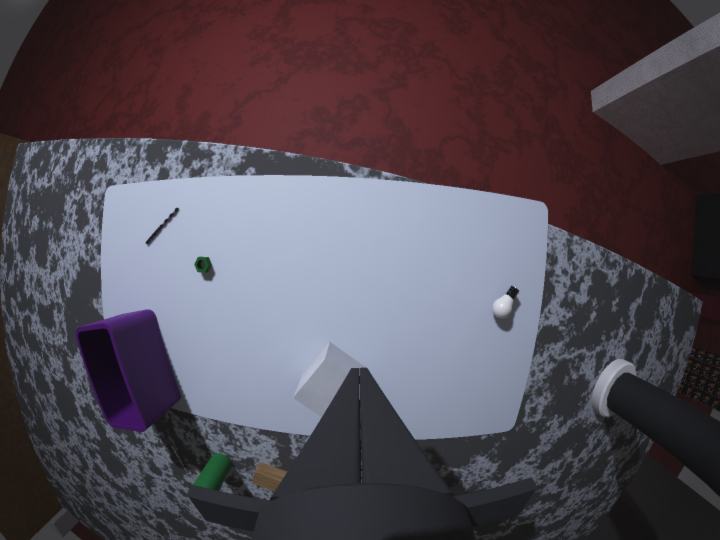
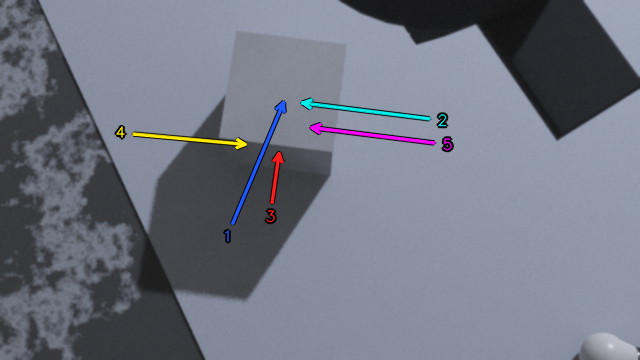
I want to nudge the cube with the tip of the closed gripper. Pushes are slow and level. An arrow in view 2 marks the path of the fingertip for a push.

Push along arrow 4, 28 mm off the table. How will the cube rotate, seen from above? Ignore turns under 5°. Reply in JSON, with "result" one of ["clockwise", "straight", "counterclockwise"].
{"result": "counterclockwise"}

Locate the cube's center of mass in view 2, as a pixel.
[285, 106]
